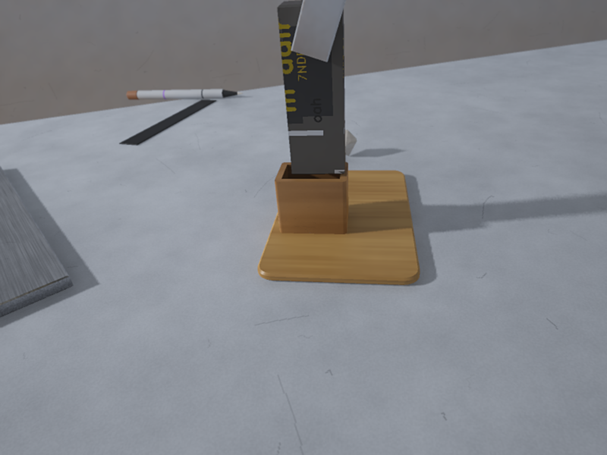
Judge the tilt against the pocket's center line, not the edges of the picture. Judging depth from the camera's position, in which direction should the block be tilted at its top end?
Away from the camera's position
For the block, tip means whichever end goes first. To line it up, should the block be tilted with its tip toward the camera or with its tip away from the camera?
Tilt it 2° with its tip toward the camera.
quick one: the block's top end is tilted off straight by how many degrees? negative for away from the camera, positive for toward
+2°
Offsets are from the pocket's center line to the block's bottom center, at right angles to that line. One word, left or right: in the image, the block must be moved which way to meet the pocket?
left
